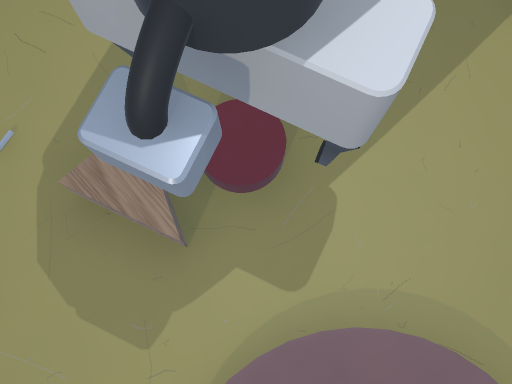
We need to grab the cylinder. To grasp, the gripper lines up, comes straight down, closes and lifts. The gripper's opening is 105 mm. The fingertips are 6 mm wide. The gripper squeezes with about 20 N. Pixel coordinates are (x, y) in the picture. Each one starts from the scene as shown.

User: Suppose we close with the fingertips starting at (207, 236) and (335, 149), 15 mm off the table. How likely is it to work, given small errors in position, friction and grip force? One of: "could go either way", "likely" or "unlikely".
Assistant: unlikely

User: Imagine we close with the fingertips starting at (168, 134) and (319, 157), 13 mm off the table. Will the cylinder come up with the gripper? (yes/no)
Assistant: yes

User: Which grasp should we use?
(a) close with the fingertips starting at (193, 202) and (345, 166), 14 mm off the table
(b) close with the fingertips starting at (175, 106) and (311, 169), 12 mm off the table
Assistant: (b)

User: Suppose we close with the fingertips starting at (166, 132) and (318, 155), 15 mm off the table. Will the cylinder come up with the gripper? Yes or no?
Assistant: Yes
